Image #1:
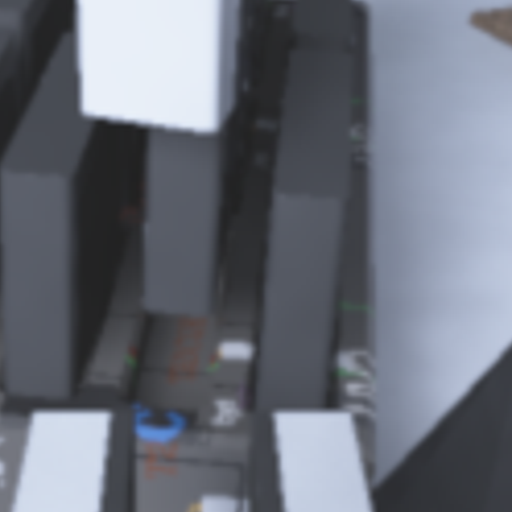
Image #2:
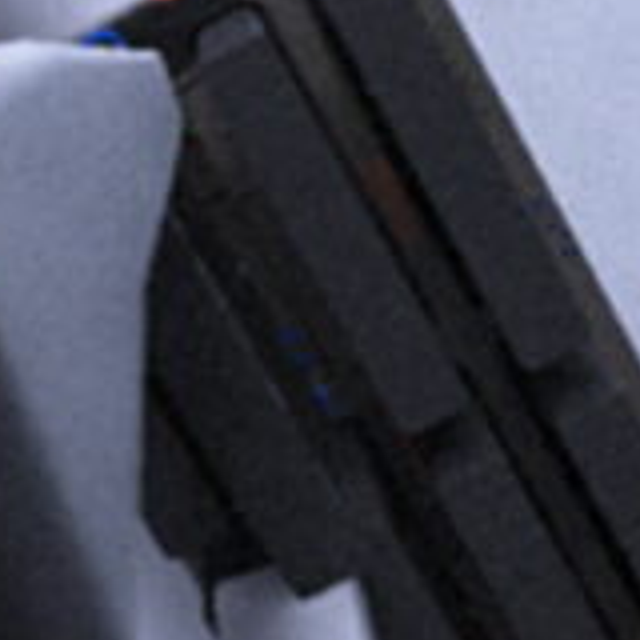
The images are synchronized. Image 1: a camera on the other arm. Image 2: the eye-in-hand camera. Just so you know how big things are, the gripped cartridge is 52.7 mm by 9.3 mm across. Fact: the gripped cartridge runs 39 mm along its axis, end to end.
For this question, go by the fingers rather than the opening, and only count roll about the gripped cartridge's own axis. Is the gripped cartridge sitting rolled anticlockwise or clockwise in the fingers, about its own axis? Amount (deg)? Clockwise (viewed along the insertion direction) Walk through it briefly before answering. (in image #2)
Across its leading end, its midline runs from (183, 301) to (243, 268)
Square in the fingers, that would run from (180, 296) to (246, 273)
So it's rolled about 9° anticlockwise
=> 9° anticlockwise
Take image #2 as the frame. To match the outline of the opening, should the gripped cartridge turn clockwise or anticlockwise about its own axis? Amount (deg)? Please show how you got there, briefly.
Across its leading end, its midline runs from (183, 301) to (243, 268)
Matched to the opening, that would run from (183, 301) to (243, 268)
So it's rolled about 0°
=> 0°
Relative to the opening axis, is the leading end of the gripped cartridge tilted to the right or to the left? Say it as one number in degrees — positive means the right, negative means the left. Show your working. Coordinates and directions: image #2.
Leading end at (213, 285)
30 mm back along its center line: (217, 359)
If it were straight, that would be at (216, 359)
The difference has a component of 0.7 px to the right
At about 8.86 px/mm, that's 0.7 / 8.86 = 0.1 mm
Its tail end leans asin(0.1 / 30) = 0° that way
=> 0
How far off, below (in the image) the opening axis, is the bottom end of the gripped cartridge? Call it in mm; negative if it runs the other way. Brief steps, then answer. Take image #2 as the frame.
Leading end at (213, 285), opening at (211, 243)
Gap along the axis ≈ 11.9 mm
Pushed straight in, it lands at (212, 261)
Its miss has a component of 17.9 px toward the bottom of the picture
Scale that way ≈ 6.81 px/mm
Offset = 17.9 / 6.81 = 2.6 mm
=> 2.6
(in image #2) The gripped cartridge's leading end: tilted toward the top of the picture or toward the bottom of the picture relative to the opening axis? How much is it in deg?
0°
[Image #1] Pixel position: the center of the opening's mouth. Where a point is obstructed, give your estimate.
(182, 307)
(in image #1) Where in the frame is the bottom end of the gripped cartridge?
(196, 227)
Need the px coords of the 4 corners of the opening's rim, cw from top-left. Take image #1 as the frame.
(166, 226), (231, 231), (202, 407), (122, 400)
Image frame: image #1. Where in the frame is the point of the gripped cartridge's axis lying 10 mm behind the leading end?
(199, 161)
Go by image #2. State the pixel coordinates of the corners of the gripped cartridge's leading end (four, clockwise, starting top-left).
(83, 133), (145, 99), (337, 429), (278, 461)
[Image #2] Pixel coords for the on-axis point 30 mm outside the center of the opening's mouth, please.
(214, 305)
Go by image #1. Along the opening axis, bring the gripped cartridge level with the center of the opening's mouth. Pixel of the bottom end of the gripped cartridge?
(192, 300)
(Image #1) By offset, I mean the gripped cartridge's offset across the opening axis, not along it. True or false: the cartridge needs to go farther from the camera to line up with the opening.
False
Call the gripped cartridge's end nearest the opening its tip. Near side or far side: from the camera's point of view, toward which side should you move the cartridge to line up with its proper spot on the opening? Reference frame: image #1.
Near side
